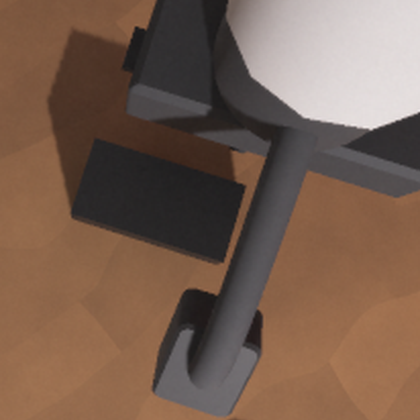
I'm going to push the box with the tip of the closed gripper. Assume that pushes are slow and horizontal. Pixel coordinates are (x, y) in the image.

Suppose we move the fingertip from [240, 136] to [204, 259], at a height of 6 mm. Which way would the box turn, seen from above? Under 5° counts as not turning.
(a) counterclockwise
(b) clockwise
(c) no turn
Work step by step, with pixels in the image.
In the image, it goes mostly down.
The center of mass is at [156, 202].
The push's line passes right of the center of mass.
Pushing down, right of the center of mass, turns it clockwise.
Answer: b
